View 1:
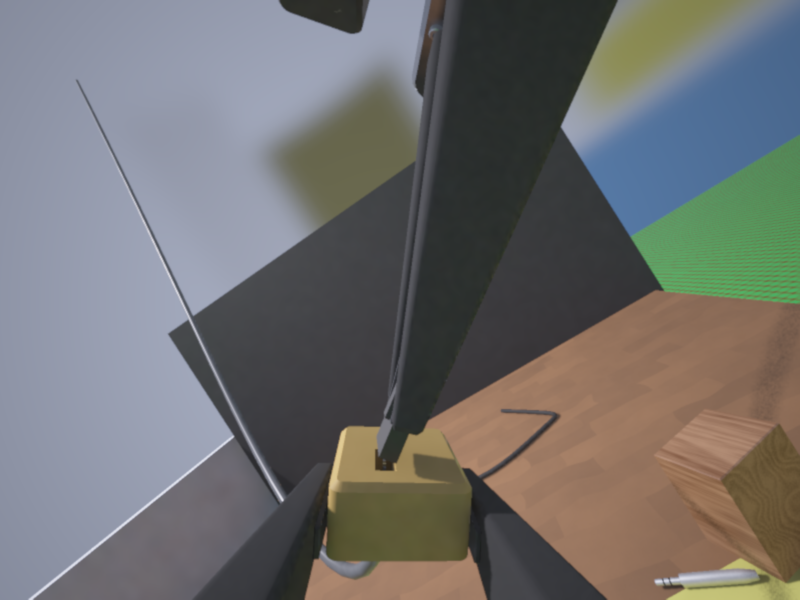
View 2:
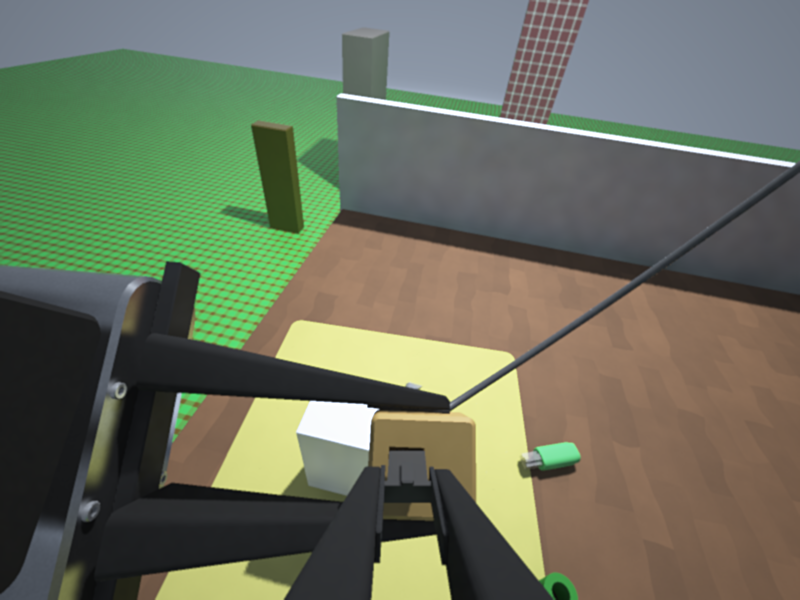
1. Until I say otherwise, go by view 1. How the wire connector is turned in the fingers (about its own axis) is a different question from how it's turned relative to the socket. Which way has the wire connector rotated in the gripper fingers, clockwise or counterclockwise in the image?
Counterclockwise
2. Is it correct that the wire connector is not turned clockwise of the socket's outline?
Yes
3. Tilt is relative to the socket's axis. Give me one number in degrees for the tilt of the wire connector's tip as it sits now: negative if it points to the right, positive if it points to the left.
+20°
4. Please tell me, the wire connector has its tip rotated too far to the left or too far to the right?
Too far to the left.
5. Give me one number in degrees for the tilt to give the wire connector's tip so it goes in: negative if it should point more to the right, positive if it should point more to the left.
-20°
